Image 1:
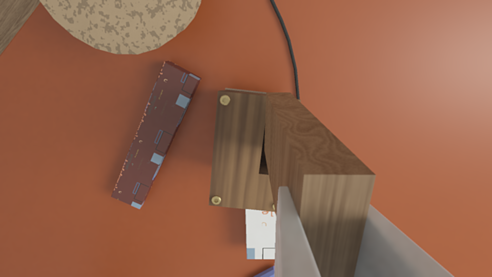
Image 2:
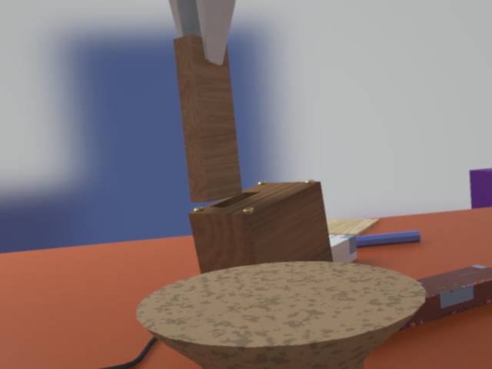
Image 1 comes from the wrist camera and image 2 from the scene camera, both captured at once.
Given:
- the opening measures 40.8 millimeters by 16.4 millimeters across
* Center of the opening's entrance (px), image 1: [273, 148]
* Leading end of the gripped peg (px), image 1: [276, 122]
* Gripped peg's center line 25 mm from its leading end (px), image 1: [281, 134]
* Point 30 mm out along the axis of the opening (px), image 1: [279, 160]
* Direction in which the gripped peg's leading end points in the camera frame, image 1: [0.01, -0.35, 0.93]
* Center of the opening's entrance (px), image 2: [235, 199]
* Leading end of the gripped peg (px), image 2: [217, 198]
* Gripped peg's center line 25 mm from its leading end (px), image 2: [213, 162]
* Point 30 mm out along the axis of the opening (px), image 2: [227, 159]
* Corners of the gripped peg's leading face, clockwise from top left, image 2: [190, 202], [225, 194], [242, 194], [208, 202]
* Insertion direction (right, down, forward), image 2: [0.18, 0.97, 0.18]
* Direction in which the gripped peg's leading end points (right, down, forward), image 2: [0.10, 0.99, 0.07]
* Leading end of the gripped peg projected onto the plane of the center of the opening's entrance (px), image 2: [219, 206]
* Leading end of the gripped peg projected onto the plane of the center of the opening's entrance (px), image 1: [275, 120]
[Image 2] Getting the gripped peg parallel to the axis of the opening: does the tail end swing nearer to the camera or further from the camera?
Nearer
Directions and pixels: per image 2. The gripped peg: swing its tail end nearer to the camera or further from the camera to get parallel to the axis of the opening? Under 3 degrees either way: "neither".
Nearer
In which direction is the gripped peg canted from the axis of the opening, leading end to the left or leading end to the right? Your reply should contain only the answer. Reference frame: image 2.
Left
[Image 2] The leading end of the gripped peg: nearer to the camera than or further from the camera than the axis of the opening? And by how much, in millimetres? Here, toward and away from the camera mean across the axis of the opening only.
14.8 mm nearer
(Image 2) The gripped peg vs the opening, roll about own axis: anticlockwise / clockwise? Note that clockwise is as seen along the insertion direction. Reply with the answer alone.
Anticlockwise
